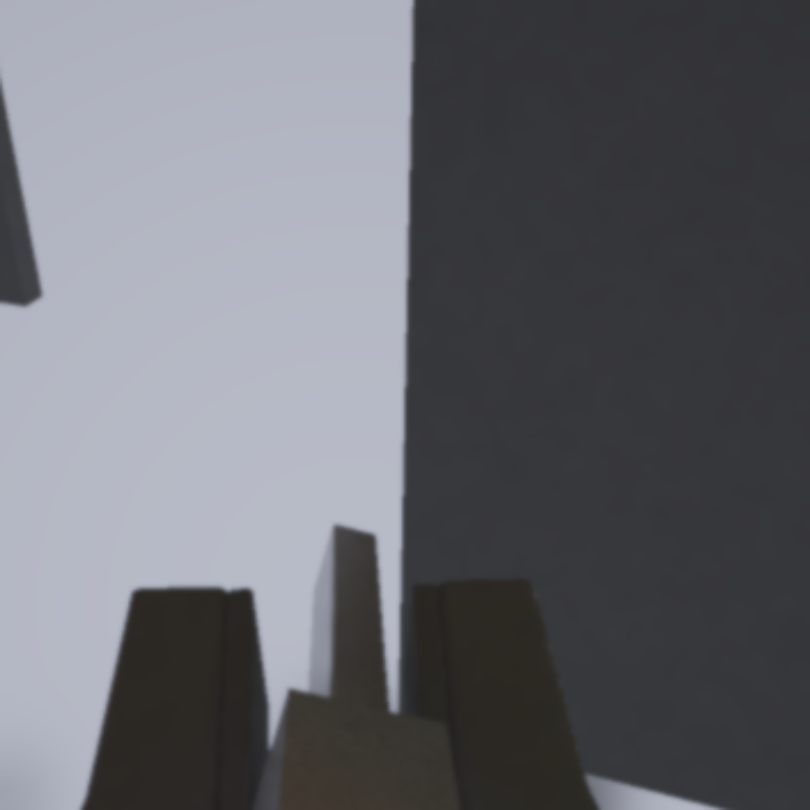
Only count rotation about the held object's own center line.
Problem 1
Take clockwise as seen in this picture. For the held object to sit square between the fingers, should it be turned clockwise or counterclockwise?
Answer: counterclockwise

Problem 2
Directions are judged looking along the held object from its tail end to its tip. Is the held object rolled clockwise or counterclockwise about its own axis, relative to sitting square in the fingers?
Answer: clockwise

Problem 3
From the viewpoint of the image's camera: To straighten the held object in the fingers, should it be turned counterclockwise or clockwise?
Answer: counterclockwise

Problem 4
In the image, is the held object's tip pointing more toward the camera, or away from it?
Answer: away

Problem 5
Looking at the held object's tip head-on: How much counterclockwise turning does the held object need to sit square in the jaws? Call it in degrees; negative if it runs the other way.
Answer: -16.4
